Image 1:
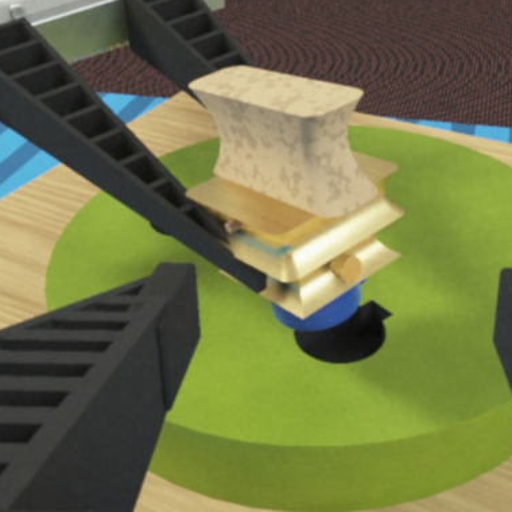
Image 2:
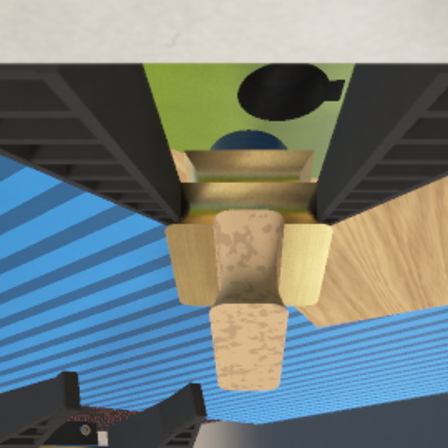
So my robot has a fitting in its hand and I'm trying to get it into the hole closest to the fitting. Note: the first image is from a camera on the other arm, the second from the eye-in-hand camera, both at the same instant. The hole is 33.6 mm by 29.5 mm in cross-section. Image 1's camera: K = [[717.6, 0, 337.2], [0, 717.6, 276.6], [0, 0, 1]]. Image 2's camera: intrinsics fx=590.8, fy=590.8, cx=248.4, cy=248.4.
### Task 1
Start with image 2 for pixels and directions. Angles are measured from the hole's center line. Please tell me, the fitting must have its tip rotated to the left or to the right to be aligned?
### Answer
To the left.
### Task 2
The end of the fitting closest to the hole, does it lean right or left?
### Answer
It leans right.
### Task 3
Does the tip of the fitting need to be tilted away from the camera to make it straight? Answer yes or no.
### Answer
no
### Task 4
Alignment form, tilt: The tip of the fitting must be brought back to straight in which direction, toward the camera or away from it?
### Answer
The tip must be brought back 10° toward the camera.
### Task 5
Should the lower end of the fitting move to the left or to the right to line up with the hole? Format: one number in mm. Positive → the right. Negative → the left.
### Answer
13
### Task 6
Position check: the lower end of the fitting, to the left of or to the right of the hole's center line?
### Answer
Left
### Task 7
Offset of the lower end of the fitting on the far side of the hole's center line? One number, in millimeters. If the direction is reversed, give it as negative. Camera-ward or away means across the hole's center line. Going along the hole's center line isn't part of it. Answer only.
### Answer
3
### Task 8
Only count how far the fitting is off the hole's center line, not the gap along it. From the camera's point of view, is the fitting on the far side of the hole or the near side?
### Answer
The far side
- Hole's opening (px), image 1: (340, 331)
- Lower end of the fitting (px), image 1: (317, 304)
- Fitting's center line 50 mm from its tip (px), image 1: (281, 144)
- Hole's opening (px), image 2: (283, 93)
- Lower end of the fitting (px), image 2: (248, 158)
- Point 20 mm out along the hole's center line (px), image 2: (290, 146)
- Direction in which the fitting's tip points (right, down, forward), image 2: [0.00, -0.84, 0.54]
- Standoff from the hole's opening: 21 mm
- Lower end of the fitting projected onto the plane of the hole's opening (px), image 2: (244, 103)
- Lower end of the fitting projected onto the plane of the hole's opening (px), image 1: (318, 356)
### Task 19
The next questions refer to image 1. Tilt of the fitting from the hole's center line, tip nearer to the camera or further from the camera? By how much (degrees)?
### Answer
Nearer, 4 degrees
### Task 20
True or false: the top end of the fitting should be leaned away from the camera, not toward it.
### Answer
False
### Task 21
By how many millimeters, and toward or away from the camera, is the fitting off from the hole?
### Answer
11 mm toward the camera.
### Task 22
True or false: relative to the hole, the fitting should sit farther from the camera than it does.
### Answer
True
